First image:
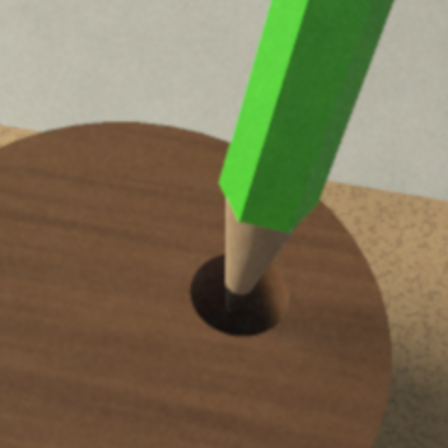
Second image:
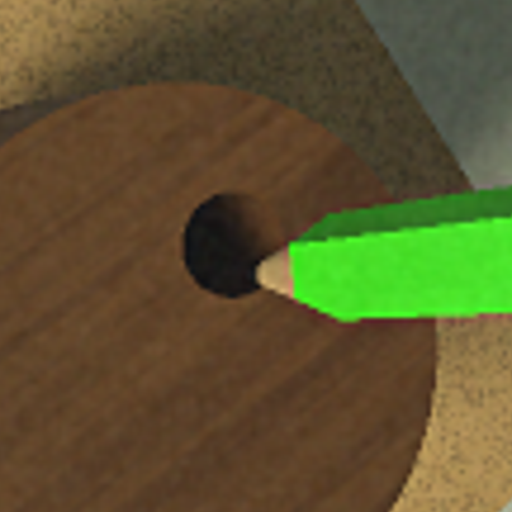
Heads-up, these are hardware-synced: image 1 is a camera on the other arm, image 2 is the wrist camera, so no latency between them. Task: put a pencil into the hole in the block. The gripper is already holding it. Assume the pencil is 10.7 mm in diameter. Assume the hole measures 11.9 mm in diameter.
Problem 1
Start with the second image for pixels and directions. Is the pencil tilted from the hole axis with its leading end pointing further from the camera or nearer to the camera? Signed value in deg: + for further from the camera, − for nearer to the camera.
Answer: -1

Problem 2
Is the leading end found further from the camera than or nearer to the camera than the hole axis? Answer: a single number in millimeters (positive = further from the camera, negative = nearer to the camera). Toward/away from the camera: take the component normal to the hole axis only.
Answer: +2

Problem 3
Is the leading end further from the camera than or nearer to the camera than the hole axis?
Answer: Further

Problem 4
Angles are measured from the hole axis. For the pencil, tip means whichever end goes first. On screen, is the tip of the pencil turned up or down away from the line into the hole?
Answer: down

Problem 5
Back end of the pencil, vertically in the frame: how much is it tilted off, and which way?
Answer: 4°, up
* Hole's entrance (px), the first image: [239, 294]
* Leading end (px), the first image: [230, 309]
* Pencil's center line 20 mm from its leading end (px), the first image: [264, 207]
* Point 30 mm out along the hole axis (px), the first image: [273, 142]
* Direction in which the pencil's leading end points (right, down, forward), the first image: [-0.08, 0.58, 0.81]
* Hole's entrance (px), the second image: [233, 244]
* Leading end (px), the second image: [251, 274]
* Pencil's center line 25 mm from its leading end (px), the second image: [345, 265]
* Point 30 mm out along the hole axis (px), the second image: [339, 252]
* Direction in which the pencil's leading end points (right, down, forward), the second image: [-0.51, 0.09, 0.85]
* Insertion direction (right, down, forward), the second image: [-0.50, 0.02, 0.87]
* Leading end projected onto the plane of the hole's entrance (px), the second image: [245, 274]
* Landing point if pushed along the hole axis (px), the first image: [228, 317]

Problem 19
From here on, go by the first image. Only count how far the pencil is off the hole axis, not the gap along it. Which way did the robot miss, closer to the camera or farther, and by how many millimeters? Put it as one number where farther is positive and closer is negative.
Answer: -4 mm

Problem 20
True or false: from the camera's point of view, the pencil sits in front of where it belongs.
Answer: True
